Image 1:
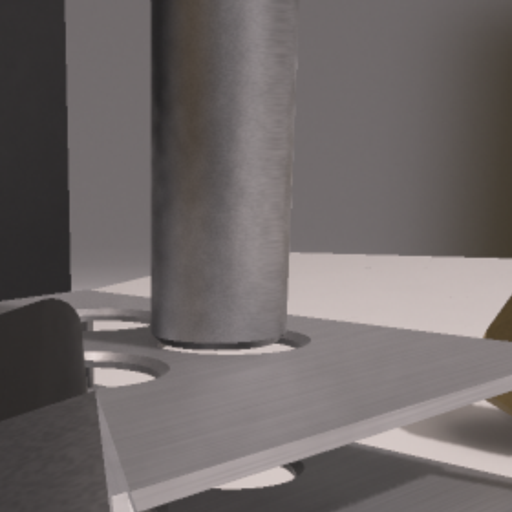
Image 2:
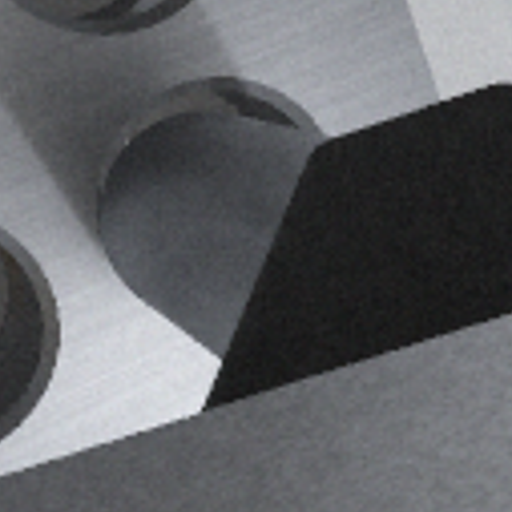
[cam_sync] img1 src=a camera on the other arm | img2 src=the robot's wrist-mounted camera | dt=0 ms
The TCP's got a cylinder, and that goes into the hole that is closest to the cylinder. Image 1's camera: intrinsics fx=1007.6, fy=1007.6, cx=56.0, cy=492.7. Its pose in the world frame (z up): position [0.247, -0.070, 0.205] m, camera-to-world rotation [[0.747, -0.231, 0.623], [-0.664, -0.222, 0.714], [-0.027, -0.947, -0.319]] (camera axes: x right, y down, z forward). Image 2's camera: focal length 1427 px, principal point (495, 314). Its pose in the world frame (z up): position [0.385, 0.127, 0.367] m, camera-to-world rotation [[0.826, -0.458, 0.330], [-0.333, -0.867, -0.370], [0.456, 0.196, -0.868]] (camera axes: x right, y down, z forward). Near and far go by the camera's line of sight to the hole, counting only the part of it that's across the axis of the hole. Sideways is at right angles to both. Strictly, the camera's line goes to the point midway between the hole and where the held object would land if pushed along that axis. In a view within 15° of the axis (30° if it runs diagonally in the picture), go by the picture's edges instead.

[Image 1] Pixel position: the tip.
(217, 340)
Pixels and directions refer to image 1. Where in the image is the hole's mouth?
(228, 339)
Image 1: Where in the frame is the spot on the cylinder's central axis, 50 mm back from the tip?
(222, 105)
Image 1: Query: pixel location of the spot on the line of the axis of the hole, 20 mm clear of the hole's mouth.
(231, 250)
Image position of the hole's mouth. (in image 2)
(223, 203)
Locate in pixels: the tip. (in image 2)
(201, 213)
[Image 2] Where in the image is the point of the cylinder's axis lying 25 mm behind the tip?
(254, 238)
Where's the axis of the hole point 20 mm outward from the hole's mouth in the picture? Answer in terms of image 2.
(267, 223)
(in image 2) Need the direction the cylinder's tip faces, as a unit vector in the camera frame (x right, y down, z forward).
[-0.45, -0.19, 0.87]
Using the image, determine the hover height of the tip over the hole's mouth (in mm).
0.3 mm
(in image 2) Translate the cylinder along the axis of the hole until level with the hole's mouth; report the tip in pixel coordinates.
(201, 213)
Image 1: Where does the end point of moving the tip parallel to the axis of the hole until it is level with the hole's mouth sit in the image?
(217, 341)
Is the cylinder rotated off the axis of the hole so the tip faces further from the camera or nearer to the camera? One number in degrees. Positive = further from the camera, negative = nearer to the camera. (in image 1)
0
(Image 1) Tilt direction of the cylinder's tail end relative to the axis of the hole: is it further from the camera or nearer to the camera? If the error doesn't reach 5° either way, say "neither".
neither
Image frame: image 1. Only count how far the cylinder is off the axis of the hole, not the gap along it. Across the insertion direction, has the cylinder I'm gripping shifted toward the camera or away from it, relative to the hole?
It has shifted toward the camera.
